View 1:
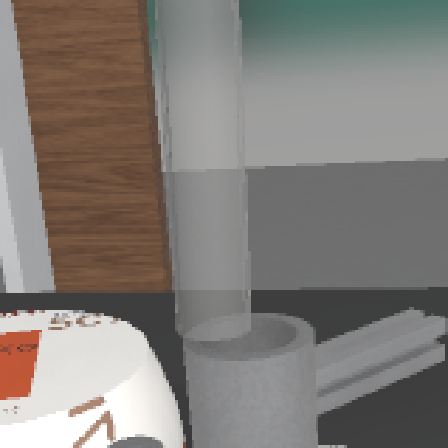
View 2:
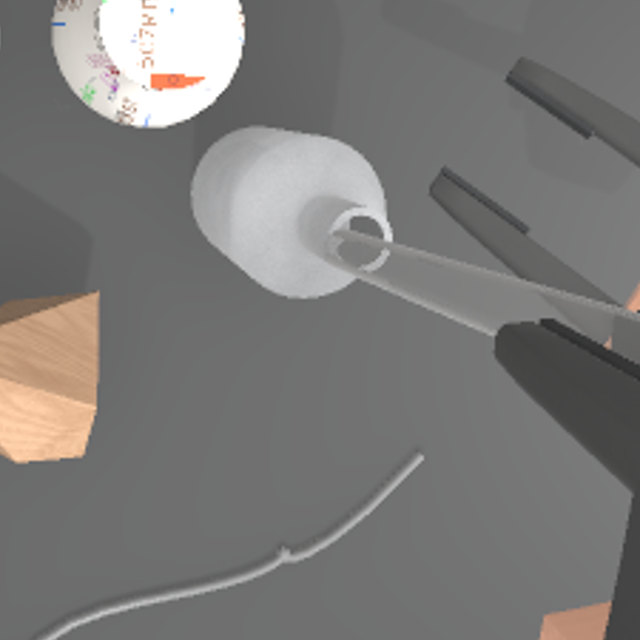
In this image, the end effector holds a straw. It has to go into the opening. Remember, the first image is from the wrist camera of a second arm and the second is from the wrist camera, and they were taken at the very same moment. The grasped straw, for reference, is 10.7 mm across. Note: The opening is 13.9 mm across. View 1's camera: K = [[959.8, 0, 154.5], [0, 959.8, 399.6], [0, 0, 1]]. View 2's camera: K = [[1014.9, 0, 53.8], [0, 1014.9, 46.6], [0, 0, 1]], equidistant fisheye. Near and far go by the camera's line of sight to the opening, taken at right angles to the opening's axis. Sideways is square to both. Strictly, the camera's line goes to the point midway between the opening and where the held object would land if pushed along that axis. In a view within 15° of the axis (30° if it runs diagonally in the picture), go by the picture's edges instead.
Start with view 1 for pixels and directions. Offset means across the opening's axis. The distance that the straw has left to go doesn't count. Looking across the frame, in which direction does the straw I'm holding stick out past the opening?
To the left.
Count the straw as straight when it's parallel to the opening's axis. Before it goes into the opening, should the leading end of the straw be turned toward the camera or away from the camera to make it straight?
away
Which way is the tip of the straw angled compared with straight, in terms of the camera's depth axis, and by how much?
Toward the camera, 2°
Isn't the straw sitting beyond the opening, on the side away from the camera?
Yes
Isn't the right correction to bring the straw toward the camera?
Yes
